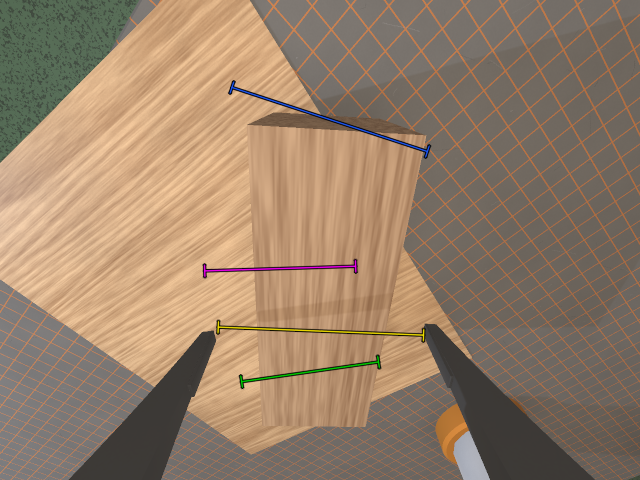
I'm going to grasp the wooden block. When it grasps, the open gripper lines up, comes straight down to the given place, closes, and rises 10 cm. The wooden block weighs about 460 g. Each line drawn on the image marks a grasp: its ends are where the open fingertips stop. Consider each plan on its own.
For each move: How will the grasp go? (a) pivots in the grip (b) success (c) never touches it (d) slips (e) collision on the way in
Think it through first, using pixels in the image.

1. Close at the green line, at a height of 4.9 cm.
Open fingertips: (241, 381) and (378, 362)
Way in: clear.
The fingers overlap it by 2.8 cm from their tips.
Width at the pads: 6.3 cm
Once gripped, the pads press on it about 15° from head-on.
Weight: about 460 g
Center of mass: (320, 273), 6.9 cm horizontally from the middle of where it's gripped
That's more twist than the pads can resist.
Answer: a

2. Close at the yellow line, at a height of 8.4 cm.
Open fingertips: (218, 327) and (423, 335)
Way in: clear.
Between the pads: nothing. They close 0.7 cm short of it.
Answer: c
